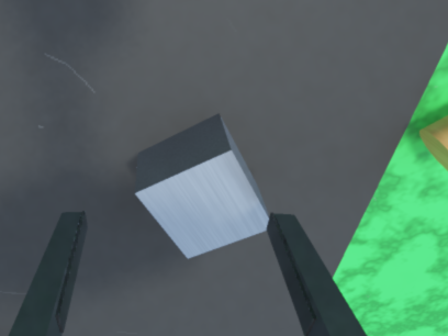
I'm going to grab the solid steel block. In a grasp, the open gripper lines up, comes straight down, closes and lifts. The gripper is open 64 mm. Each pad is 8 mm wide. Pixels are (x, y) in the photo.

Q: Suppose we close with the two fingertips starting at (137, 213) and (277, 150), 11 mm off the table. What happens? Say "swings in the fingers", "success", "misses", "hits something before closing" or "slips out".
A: success
